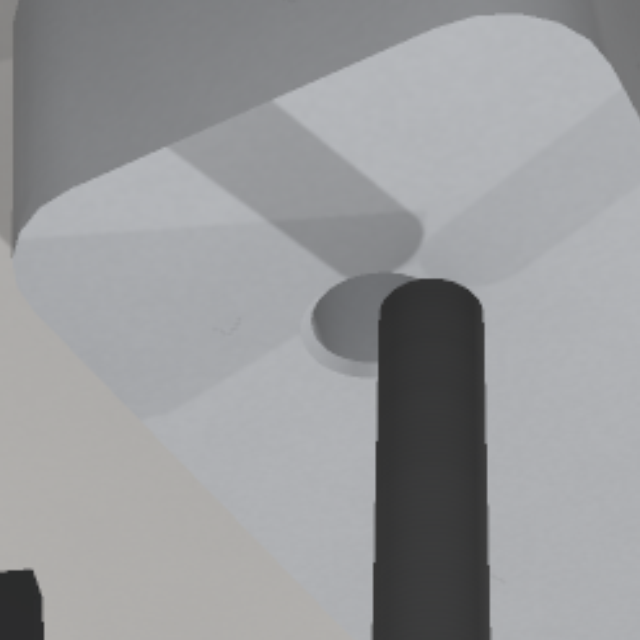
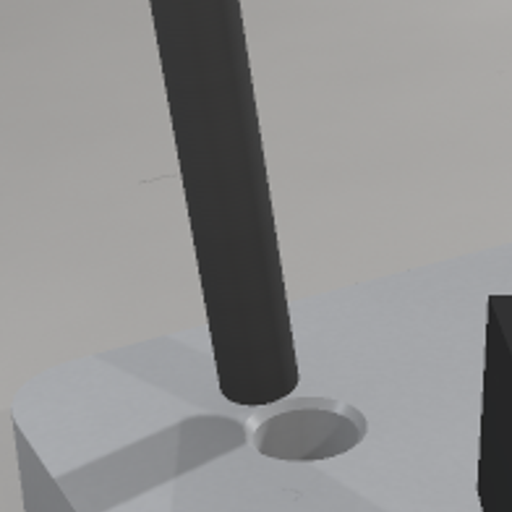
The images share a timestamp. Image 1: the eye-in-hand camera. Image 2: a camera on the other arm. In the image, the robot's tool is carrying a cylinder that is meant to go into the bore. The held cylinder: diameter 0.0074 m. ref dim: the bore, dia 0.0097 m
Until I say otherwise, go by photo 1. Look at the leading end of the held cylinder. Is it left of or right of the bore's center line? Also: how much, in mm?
right, 3.9 mm
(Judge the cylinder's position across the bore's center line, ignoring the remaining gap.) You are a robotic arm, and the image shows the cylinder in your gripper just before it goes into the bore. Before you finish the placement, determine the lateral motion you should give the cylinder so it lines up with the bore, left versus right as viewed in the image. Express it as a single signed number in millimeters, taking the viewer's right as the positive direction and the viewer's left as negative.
-3.9 mm
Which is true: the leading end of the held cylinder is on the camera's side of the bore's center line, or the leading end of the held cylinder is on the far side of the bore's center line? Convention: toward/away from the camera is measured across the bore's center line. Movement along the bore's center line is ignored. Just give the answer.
camera's side
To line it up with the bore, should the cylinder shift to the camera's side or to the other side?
the other side
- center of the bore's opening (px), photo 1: (378, 326)
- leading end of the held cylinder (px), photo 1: (431, 316)
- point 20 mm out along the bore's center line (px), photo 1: (404, 546)
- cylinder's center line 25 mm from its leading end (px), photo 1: (431, 590)
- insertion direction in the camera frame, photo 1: [-0.10, -0.82, 0.56]
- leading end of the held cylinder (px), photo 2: (259, 381)
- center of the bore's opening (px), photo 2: (305, 427)
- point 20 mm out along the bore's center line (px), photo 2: (291, 227)
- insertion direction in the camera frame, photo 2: [0.08, 0.94, 0.32]
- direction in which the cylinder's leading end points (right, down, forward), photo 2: [0.15, 0.90, 0.41]
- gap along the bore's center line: 3.0 mm
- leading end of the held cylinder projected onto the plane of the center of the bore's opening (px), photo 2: (261, 410)
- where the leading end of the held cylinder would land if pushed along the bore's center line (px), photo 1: (427, 285)
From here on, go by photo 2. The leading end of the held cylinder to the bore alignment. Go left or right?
right
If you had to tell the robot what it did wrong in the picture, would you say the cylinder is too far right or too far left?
I'd say it's too far left.
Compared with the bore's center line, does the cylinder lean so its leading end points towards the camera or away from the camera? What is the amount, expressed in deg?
away, 6°
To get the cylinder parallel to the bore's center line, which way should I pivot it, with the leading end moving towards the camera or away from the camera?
towards
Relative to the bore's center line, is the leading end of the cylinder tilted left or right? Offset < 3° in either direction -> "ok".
right
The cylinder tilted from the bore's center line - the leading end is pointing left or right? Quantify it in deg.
right, 4°
